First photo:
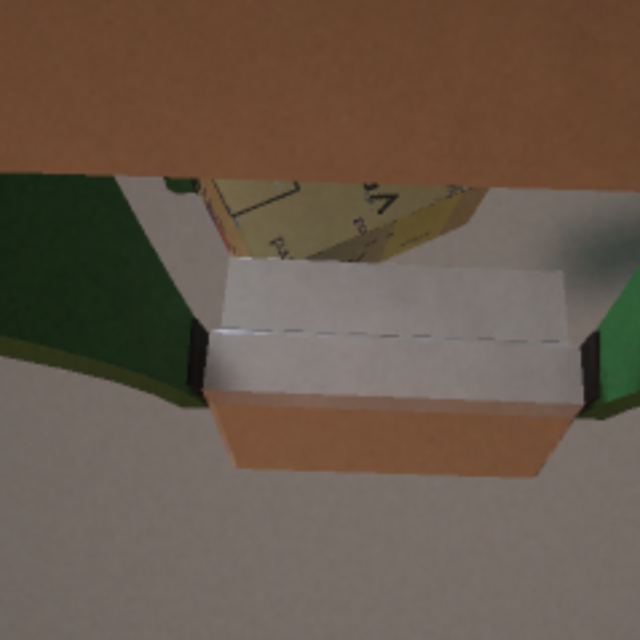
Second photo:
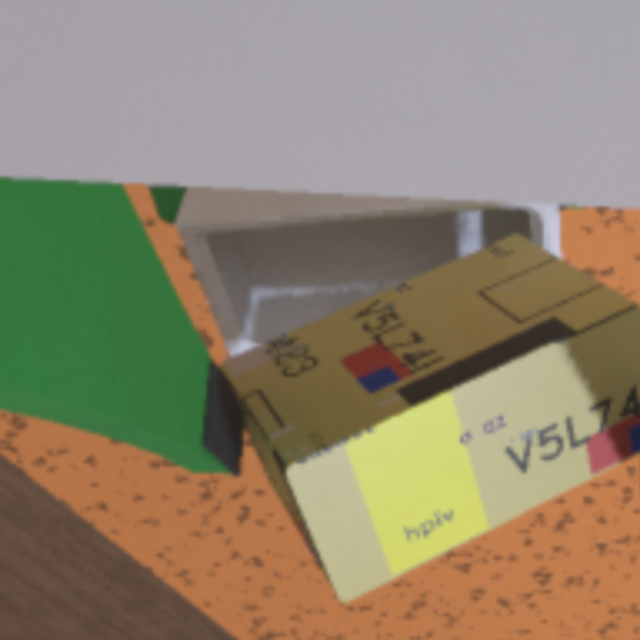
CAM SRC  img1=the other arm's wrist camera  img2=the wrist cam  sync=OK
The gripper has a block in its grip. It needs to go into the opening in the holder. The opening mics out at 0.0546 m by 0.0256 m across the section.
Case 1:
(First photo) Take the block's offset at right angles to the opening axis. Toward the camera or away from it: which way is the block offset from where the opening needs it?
Away

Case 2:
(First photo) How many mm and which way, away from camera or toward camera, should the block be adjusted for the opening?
2 mm toward the camera.

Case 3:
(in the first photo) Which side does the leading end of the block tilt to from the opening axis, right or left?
Right

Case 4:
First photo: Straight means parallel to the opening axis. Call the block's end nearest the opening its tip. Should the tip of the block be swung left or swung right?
It should be swung left.

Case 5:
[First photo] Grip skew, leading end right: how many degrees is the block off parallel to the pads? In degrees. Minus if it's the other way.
26.0

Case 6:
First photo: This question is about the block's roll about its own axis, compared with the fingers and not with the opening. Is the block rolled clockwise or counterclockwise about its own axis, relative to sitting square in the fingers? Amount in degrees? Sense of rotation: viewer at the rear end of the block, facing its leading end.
Counterclockwise, 17.4°

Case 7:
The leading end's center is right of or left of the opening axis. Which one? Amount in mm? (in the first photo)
Left, 4 mm

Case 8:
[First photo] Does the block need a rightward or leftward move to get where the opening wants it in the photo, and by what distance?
Rightward, 4 mm

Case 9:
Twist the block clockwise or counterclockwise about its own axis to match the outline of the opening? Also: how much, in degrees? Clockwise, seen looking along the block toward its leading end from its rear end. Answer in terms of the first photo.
Clockwise, 3.2°

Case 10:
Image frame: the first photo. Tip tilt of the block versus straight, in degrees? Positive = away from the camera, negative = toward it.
+18.2°
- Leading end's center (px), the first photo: (375, 248)
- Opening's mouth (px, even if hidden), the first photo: (393, 309)
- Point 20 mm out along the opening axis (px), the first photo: (394, 228)
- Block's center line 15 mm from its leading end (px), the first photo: (343, 187)
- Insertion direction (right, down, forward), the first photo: [-0.01, 0.92, -0.40]
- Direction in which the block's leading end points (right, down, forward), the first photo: [0.46, 0.89, -0.07]
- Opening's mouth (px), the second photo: (376, 288)
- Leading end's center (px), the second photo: (395, 360)
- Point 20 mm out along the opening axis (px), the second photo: (366, 371)
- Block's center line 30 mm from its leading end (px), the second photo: (476, 441)
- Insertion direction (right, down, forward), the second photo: [0.03, -0.79, 0.62]
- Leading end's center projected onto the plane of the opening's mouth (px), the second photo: (401, 294)
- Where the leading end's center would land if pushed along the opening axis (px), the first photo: (373, 313)

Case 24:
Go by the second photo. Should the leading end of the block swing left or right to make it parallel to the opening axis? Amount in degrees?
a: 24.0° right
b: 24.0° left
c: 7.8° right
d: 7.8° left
a

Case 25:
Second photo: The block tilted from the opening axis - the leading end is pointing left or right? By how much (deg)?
Left, 24.0°
